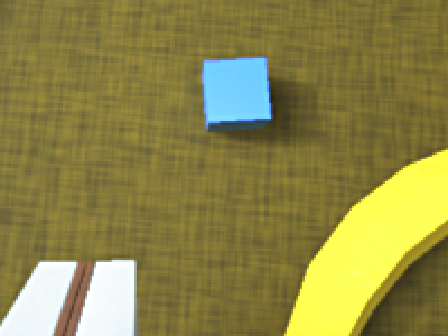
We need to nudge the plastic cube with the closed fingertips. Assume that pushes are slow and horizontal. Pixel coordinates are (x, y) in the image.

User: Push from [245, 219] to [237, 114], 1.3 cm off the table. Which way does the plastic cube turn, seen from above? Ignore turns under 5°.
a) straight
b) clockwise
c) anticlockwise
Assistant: a
